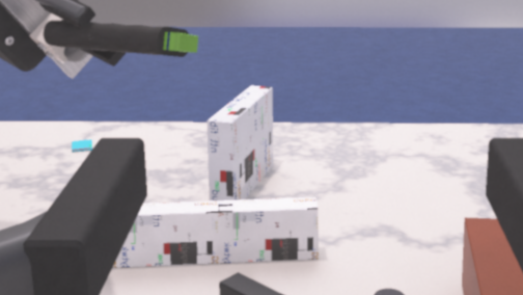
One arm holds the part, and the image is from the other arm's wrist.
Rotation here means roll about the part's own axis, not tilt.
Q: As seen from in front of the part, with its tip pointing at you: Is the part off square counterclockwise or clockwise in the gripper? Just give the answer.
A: Counterclockwise
